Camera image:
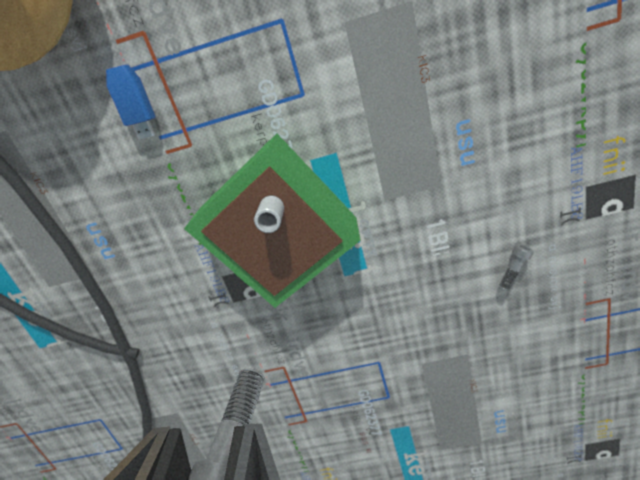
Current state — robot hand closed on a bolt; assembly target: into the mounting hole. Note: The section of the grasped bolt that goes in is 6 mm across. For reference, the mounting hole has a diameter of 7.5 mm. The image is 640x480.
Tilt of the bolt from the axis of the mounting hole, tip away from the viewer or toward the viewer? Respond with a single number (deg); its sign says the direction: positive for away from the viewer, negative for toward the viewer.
-18
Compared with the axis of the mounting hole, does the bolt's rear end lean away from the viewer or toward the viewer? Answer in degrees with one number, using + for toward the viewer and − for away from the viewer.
-18
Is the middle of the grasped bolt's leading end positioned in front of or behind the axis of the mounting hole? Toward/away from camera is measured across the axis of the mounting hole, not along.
behind
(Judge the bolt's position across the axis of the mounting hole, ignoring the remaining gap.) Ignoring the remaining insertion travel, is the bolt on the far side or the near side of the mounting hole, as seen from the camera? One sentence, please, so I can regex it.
It is on the far side.
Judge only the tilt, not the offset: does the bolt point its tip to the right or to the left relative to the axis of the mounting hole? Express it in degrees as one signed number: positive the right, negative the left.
6
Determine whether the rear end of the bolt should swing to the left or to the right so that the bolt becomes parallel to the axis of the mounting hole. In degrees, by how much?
6° right
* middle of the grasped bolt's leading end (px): (252, 375)
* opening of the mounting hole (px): (267, 221)
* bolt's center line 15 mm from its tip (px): (227, 445)
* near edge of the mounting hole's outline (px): (269, 212)
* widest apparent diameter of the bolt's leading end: 26 px
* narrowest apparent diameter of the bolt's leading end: 13 px
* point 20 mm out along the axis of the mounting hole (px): (259, 244)
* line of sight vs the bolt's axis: 63°
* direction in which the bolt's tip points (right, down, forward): [0.20, -0.65, 0.73]
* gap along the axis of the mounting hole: 74.7 mm
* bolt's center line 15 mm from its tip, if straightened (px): (239, 434)
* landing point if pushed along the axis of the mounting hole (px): (284, 233)
